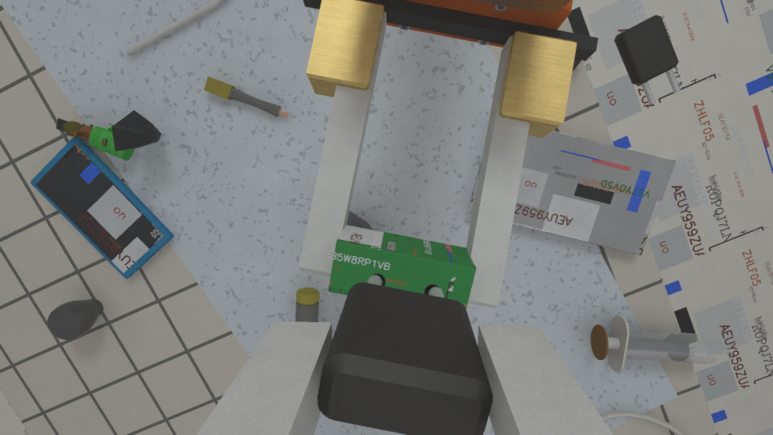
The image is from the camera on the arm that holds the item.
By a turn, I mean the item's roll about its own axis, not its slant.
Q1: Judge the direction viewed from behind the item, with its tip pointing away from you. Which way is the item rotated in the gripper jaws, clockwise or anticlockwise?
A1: clockwise
